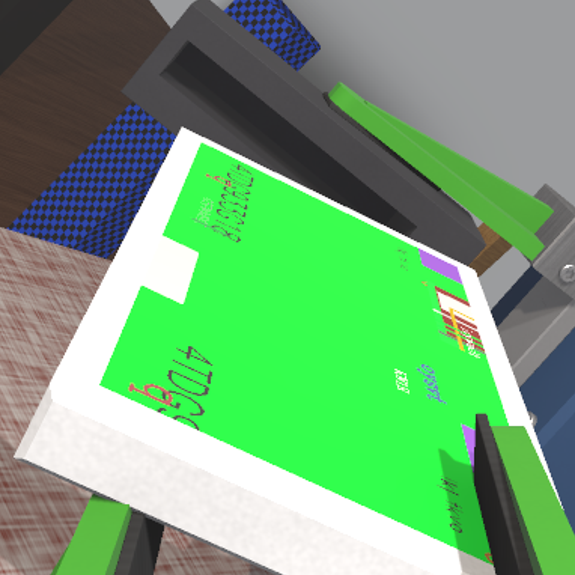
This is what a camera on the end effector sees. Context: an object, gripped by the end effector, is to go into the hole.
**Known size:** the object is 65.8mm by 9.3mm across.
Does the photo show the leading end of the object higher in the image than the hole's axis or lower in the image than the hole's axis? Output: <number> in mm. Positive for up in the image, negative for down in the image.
-7.9

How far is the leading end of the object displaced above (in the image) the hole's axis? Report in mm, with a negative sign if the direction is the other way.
-7.9

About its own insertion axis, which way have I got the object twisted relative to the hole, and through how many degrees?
Counterclockwise, through 12.7 degrees.

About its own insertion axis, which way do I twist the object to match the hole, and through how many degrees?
Clockwise, through 12.7 degrees.

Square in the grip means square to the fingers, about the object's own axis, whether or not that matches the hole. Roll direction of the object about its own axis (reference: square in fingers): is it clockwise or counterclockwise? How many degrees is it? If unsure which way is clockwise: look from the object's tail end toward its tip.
Clockwise, 27.2 degrees

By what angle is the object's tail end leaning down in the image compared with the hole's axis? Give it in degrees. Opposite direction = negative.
3.2

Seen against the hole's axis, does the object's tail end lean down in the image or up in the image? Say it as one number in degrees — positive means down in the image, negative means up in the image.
3.2

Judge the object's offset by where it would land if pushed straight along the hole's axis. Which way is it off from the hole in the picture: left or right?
Right

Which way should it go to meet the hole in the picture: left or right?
Left
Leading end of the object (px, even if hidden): x=320, y=217
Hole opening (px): x=289, y=151
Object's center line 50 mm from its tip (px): x=319, y=313

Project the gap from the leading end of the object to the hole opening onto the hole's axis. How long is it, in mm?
Unclear from nearly end-on: about 17 to 44 mm. A look from the side would settle it.
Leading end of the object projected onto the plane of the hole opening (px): x=319, y=186
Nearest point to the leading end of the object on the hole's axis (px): x=286, y=179
